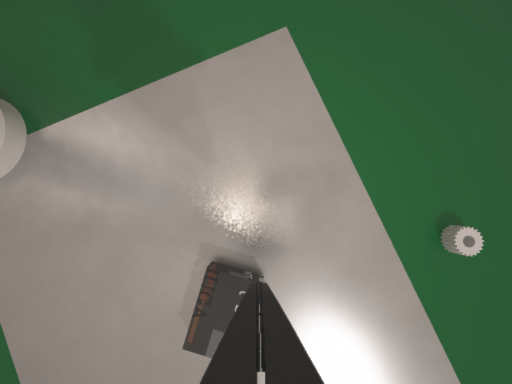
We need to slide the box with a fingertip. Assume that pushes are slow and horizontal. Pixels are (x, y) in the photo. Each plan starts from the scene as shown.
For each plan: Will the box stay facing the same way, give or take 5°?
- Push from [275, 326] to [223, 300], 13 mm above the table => No.
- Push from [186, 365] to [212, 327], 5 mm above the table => Yes.
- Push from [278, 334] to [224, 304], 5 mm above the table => Yes.
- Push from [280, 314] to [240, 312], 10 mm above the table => Yes.
